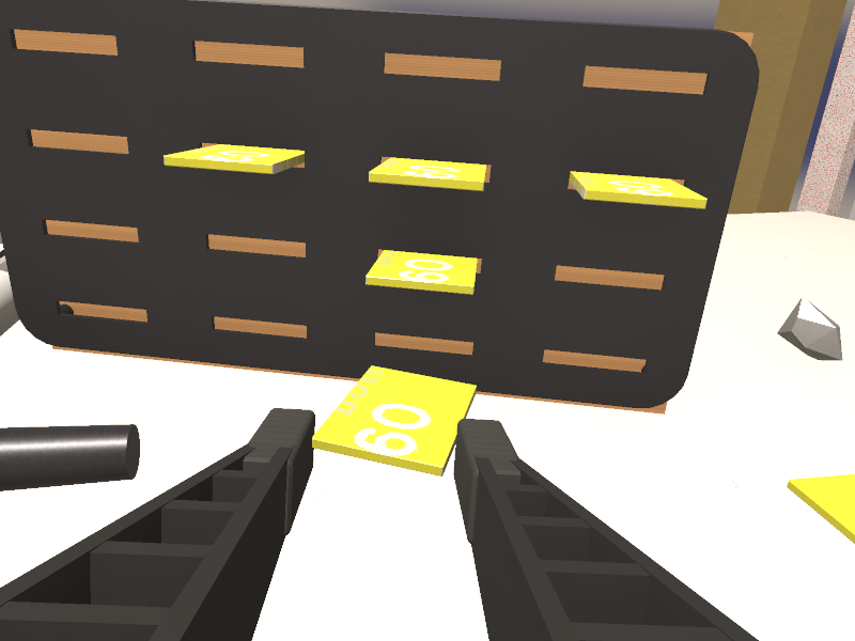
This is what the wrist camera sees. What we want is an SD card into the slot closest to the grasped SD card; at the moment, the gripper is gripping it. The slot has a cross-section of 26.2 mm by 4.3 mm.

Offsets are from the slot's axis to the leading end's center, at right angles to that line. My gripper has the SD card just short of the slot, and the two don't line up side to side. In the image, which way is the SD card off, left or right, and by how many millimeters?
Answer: Right, 2 mm
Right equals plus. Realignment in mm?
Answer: -2 mm
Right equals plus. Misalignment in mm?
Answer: 2 mm
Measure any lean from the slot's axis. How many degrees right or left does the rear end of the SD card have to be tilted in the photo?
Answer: 8° right.
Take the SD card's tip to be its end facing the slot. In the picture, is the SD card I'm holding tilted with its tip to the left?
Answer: No
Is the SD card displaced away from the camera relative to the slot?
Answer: No
